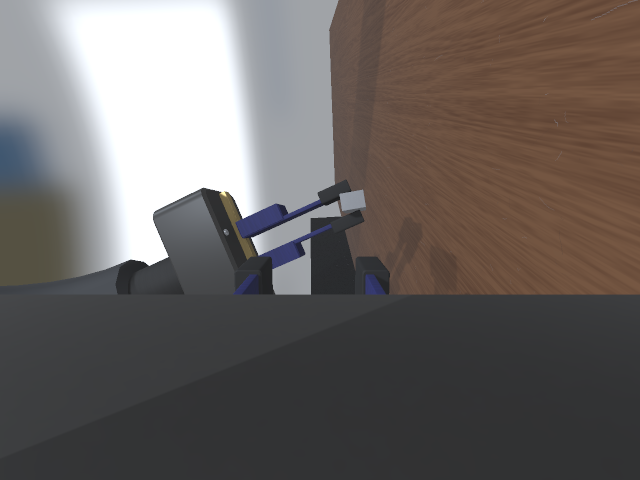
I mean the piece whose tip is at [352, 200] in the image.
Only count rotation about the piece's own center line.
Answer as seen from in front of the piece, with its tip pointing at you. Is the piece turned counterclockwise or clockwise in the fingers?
Clockwise

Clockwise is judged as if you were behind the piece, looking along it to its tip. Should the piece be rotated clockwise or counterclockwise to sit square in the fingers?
Clockwise

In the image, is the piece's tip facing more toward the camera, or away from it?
Toward

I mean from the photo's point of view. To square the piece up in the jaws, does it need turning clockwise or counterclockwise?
Counterclockwise
